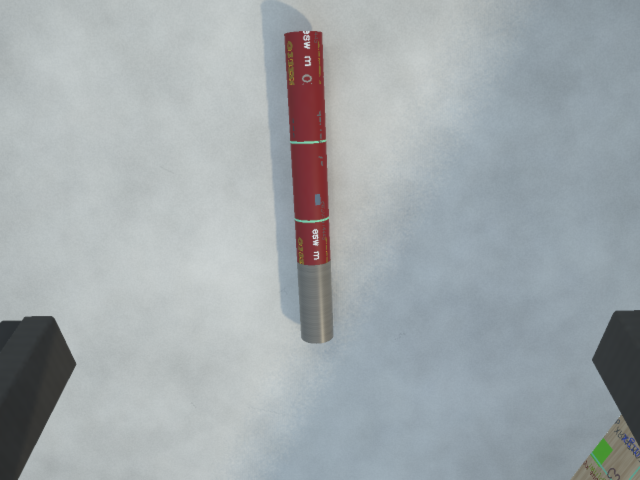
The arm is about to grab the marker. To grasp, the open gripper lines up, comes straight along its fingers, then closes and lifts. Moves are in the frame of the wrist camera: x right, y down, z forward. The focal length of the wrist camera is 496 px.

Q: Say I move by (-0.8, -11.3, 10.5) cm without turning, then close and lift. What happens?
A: The fingers miss it, and close on air.

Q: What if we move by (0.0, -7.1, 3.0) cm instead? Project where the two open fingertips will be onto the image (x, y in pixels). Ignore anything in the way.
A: (128, 33) and (531, 25)
